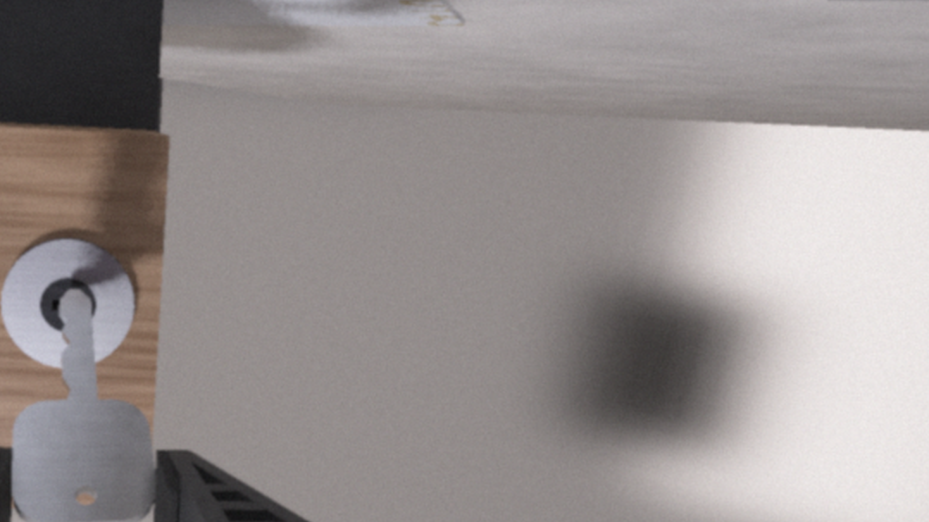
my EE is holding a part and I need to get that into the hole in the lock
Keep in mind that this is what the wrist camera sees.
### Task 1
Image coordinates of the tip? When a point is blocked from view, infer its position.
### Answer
(74, 292)

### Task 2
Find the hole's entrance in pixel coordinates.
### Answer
(68, 305)

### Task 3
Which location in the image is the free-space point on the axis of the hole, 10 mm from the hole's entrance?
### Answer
(67, 315)

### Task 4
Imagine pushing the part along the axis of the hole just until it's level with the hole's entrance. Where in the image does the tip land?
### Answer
(74, 290)

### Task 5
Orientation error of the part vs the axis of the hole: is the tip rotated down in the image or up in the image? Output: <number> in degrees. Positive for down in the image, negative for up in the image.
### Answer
-35

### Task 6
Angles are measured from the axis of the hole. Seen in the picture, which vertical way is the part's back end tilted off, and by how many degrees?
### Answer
Down, 35°

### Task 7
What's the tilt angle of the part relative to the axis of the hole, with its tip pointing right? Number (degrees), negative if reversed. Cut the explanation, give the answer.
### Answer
-1

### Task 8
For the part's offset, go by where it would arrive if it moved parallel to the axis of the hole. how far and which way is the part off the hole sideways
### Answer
1.5 mm right

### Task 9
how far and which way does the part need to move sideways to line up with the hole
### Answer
1.5 mm left

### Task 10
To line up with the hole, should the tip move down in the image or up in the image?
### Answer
Down

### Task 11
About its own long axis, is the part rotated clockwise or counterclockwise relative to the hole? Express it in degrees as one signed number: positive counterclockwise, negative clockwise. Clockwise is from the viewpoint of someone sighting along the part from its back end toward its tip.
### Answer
0
